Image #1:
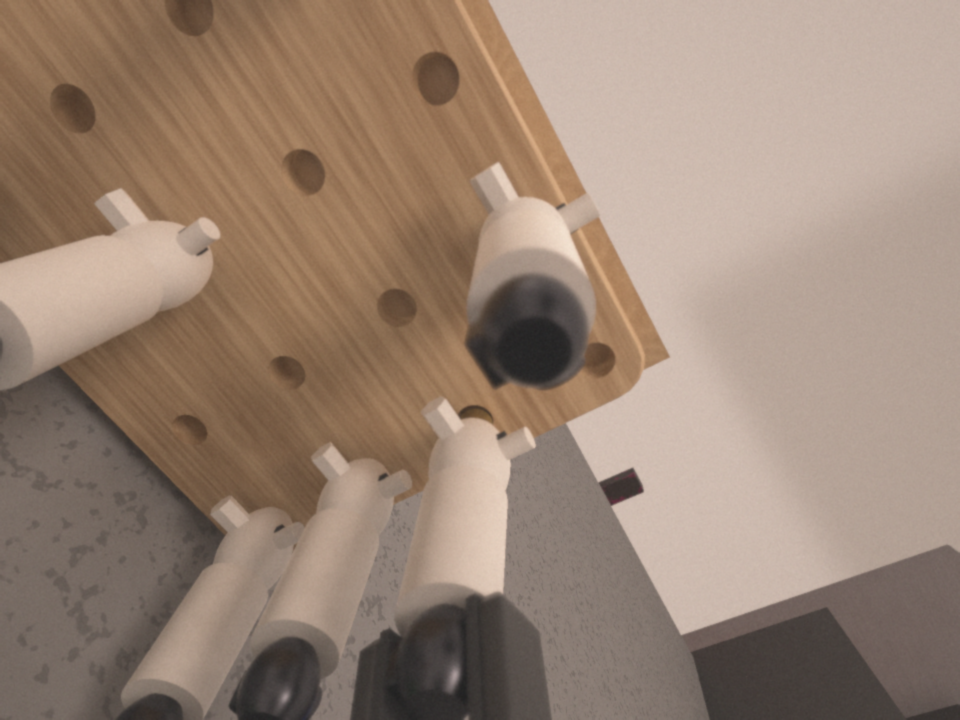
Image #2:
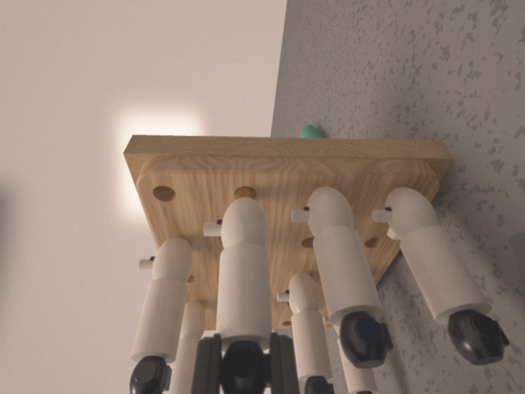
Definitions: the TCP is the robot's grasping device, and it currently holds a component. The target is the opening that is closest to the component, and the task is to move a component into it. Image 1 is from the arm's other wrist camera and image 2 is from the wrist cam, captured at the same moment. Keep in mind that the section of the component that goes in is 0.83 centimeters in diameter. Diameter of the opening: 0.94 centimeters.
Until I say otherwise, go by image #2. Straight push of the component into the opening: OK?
Yes. It's lined up and straight, so guide it straight in.
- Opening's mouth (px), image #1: [474, 421]
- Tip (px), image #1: [476, 422]
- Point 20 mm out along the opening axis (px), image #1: [468, 468]
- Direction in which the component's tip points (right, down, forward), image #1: [0.06, -0.39, 0.92]
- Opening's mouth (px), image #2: [245, 194]
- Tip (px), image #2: [245, 194]
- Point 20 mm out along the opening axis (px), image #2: [245, 232]
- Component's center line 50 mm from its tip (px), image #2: [244, 313]
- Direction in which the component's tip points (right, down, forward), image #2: [-0.04, -0.71, 0.70]
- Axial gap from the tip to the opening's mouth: 0 mm
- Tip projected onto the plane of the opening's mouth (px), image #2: [245, 193]
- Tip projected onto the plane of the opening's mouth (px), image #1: [476, 422]
